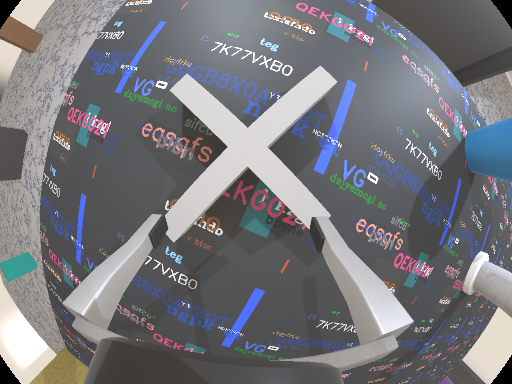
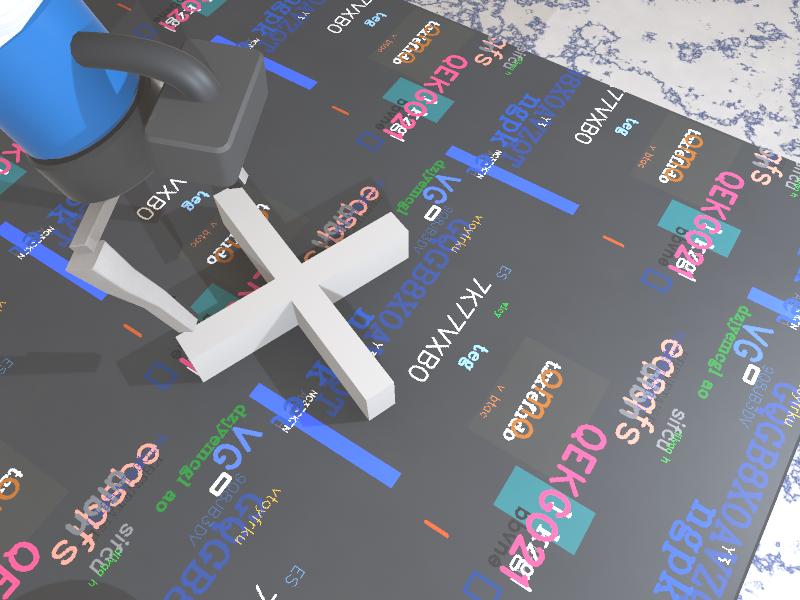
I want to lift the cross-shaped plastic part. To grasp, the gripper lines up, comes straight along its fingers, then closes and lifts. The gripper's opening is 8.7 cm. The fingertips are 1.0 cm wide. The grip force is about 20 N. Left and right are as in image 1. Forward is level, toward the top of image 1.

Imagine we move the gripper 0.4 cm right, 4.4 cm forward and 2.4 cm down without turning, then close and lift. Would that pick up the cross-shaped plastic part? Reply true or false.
true

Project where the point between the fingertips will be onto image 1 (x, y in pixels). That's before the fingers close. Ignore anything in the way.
(245, 151)
